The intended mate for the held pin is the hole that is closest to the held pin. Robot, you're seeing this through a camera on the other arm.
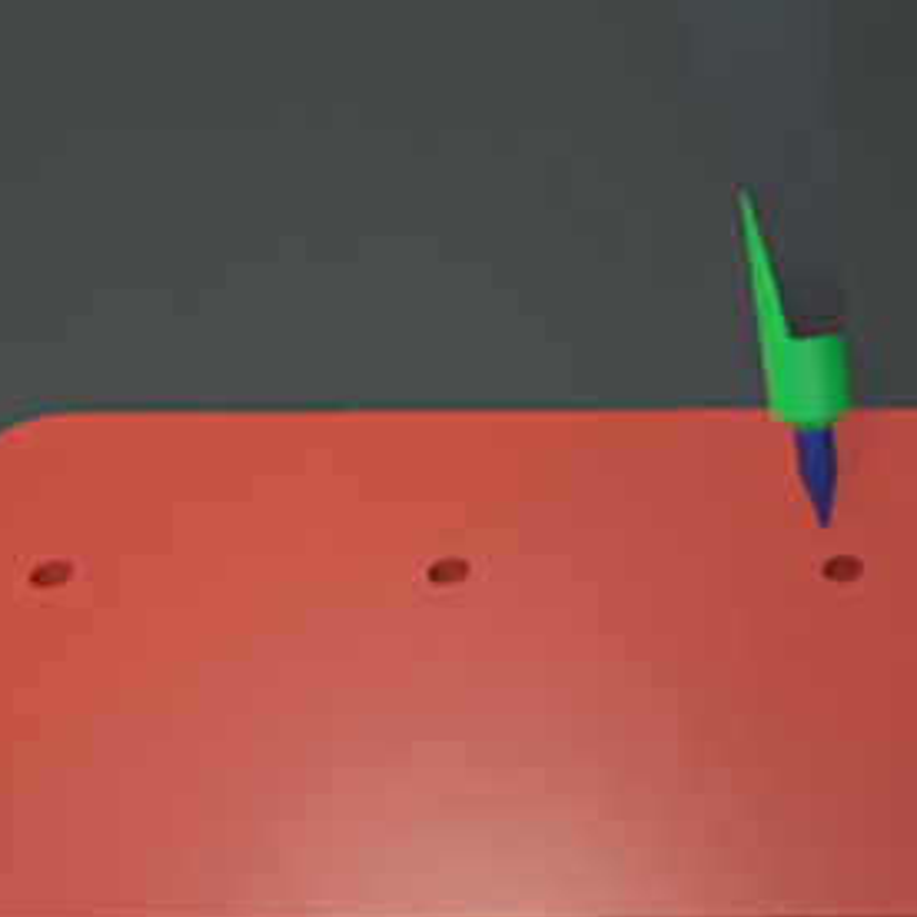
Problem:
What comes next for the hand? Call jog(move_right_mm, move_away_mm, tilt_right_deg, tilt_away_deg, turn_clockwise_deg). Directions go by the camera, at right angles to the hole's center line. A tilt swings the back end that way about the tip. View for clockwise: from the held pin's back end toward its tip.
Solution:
jog(1.9, 1.5, 0, -21, 0)
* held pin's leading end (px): [825, 529]
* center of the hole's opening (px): [843, 568]
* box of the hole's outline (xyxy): [822, 555, 864, 582]
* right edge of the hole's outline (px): [864, 566]

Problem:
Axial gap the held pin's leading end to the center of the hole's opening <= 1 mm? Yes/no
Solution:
no
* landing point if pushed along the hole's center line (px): [831, 577]
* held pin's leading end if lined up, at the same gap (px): [838, 521]
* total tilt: 21°
